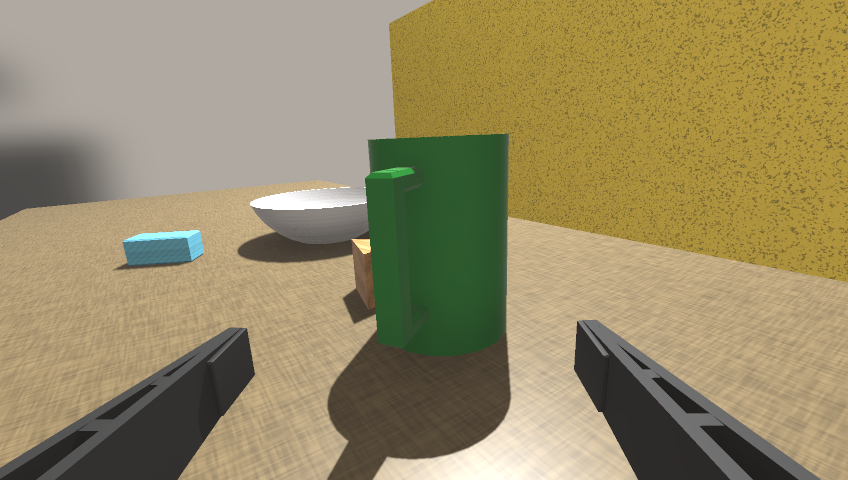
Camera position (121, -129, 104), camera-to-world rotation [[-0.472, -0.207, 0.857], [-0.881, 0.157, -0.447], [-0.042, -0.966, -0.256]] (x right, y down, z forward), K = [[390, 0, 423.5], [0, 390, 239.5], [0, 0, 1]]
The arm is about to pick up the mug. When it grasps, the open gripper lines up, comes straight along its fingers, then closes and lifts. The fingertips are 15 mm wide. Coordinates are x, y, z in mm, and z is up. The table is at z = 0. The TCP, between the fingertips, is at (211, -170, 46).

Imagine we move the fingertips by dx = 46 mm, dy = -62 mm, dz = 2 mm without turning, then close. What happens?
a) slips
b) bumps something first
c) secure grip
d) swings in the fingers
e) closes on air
b

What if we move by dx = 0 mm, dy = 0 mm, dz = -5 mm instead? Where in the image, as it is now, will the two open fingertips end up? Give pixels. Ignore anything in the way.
(254, 365) and (574, 359)

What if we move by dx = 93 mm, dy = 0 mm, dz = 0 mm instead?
(234, 266) and (419, 260)

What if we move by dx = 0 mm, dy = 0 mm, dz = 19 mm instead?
(241, 291) and (579, 282)

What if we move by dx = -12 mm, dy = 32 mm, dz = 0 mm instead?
(103, 414) and (513, 410)

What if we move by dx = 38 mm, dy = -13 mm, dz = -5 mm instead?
(280, 308) and (518, 303)
